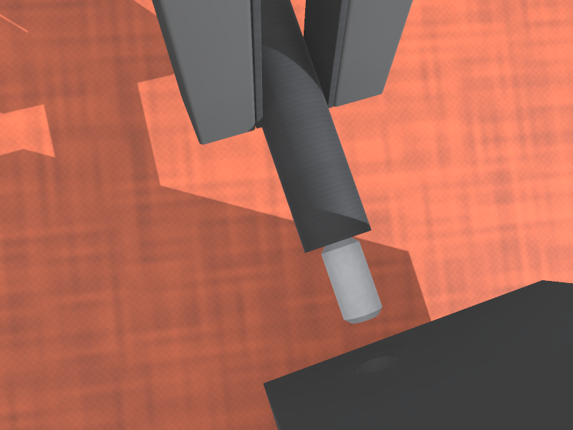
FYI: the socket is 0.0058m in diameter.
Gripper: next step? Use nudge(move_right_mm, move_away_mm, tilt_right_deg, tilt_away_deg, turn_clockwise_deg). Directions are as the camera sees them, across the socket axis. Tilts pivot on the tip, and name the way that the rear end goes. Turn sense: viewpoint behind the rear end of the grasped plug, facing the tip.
nudge(-0.5, 0.4, 1, -4, 0)
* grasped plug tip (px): (364, 318)
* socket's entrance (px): (376, 365)
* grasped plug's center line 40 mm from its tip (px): (270, 47)
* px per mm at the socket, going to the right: 7.4
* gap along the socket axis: 6.5 mm
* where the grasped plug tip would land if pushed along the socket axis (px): (379, 364)
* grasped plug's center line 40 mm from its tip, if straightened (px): (273, 38)
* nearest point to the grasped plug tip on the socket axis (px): (361, 319)
